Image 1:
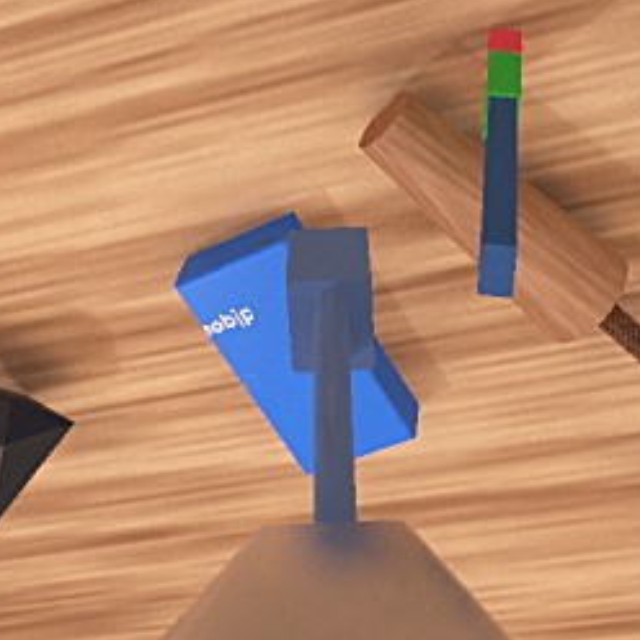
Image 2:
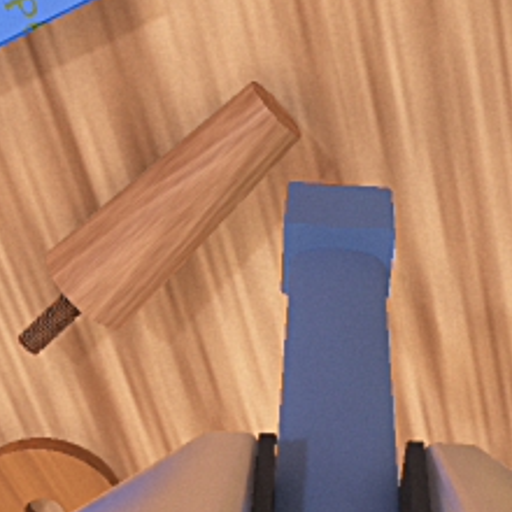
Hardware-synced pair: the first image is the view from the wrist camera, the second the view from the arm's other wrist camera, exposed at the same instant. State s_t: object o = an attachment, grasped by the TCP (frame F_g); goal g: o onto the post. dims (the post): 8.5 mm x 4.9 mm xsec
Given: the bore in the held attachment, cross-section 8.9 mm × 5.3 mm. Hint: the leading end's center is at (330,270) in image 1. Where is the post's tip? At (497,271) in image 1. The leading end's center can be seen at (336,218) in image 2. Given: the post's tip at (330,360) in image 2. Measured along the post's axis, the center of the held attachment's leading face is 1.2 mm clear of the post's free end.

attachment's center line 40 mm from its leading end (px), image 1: (335,497)
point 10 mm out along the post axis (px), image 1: (496,316)
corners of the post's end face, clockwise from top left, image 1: (481,243), (517,247), (512,298), (477,294)
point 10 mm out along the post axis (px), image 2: (332,391)
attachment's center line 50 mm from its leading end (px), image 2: (336,453)
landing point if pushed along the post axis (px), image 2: (336,216)
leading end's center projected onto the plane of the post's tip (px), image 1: (331,265)
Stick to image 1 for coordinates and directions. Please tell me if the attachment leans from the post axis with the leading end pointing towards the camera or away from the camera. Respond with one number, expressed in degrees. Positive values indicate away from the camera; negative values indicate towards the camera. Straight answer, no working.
0
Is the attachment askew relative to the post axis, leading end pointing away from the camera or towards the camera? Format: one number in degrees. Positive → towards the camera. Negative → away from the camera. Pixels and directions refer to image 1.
0
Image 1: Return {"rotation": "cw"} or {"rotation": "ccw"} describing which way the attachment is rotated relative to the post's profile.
{"rotation": "ccw"}
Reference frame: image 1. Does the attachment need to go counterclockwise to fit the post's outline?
No
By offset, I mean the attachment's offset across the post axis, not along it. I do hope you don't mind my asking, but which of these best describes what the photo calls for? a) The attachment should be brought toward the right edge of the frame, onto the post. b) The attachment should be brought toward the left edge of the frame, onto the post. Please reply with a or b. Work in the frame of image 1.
a
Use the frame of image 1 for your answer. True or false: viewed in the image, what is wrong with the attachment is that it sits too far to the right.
False
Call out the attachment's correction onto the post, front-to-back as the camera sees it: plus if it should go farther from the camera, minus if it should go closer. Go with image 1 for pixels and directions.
-3.8 mm
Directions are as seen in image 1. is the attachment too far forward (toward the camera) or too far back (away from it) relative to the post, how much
too far back, 3.8 mm
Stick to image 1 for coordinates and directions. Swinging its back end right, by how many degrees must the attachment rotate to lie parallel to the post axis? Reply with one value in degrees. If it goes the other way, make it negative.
-10
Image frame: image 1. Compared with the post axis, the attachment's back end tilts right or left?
right
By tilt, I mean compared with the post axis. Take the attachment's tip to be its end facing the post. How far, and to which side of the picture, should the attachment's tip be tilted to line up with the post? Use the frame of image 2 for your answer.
3° to the left
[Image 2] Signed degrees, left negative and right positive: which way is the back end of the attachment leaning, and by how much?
-3°
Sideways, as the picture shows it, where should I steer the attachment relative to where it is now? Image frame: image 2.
Further left
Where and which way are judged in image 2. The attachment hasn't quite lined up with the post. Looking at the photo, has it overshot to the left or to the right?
It has overshot to the right.
